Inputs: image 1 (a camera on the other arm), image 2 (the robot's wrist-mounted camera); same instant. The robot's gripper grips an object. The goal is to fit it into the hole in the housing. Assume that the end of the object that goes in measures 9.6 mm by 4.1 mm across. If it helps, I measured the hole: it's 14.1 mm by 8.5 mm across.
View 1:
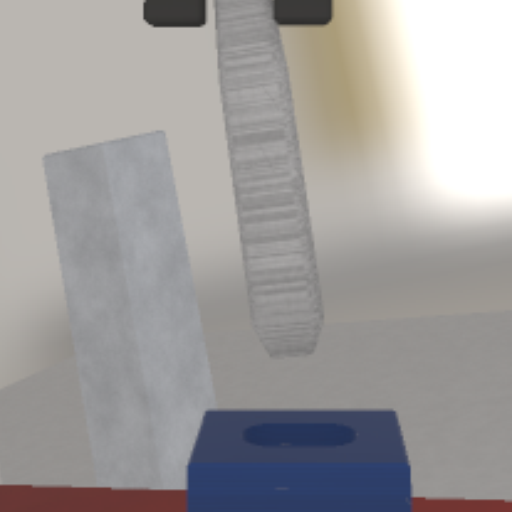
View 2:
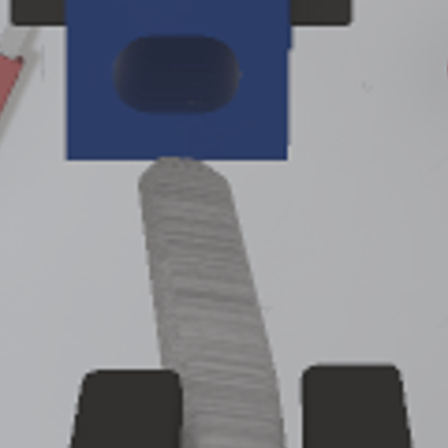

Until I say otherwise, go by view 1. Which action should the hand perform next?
Tilt the object's rear end 8° to the right and 2° nearer to the camera, pivoting on its leading end. Roll it 12° anticlockwise, as seen from its rear end. Move the object 7 mm nearer to the camera. Then push it straight in.
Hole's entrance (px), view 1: x=299, y=434
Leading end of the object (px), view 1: x=292, y=354
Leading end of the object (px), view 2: x=181, y=169
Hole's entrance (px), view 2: x=176, y=74
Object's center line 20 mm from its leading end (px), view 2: x=200, y=272
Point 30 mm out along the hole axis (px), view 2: x=160, y=201
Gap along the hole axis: 7 mm
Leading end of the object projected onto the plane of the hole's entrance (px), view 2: x=184, y=139
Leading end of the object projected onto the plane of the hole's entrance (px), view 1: x=293, y=415
